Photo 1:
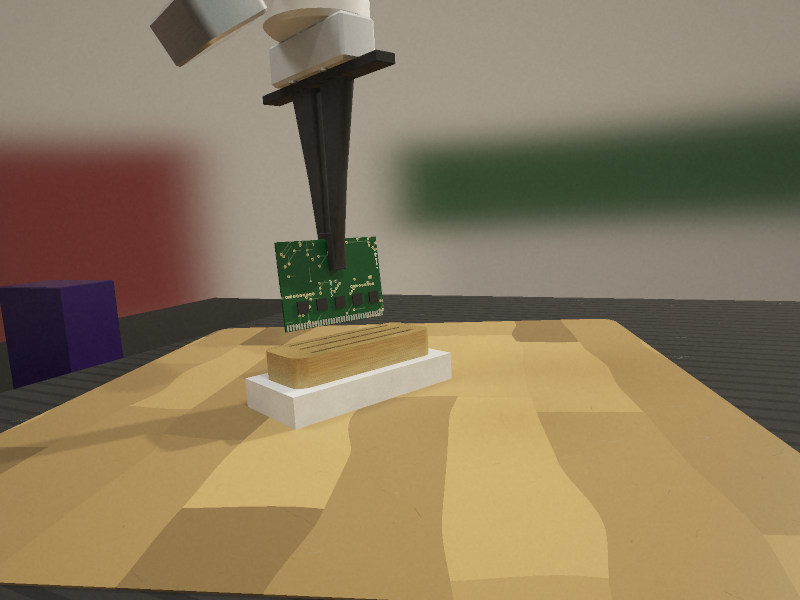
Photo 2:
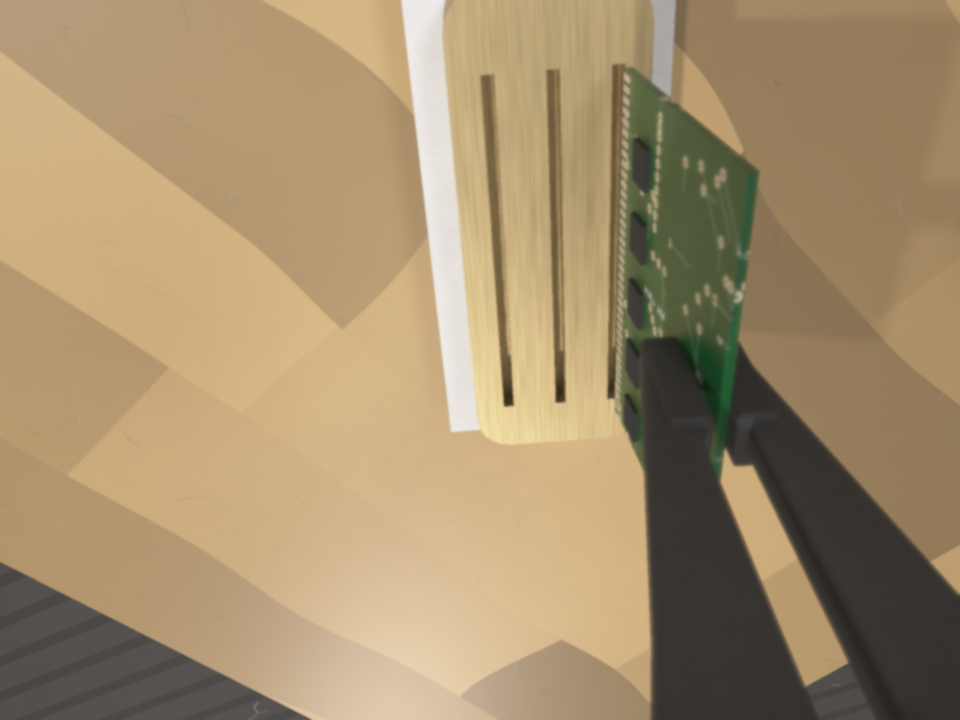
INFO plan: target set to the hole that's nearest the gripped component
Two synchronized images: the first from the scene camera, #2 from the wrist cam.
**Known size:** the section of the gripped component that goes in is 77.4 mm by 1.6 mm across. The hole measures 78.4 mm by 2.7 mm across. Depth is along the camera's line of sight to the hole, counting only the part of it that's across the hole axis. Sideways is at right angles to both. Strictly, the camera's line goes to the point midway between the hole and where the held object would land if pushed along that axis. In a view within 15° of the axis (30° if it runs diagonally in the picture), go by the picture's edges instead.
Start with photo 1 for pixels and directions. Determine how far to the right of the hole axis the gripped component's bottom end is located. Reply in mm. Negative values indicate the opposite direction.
-1.6
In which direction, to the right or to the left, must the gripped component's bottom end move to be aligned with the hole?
Right
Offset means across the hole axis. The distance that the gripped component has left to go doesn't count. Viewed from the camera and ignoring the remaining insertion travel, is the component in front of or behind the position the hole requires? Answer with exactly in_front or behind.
in_front
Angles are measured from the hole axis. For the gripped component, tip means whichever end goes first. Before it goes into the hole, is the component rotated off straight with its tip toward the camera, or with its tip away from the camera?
It's rotated with its tip toward the camera.
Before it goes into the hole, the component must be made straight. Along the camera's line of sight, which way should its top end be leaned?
Toward the camera
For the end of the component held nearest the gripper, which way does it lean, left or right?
left
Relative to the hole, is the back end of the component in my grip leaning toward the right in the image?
No
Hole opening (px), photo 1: (341, 335)
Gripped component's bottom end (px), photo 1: (338, 323)
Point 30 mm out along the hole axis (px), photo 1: (338, 289)
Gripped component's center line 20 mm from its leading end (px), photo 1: (334, 292)
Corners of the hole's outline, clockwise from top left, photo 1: (288, 345), (385, 325), (387, 325), (291, 346)
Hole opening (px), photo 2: (615, 251)
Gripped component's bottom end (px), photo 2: (622, 259)
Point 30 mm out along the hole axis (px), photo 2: (642, 320)
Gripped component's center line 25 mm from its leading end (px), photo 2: (661, 320)
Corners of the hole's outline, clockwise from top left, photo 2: (612, 68), (626, 67), (618, 396), (607, 396)
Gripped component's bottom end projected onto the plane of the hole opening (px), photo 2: (615, 243)
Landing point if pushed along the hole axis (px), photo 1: (338, 335)
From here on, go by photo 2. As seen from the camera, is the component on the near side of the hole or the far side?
near
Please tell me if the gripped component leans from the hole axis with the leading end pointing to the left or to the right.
Left
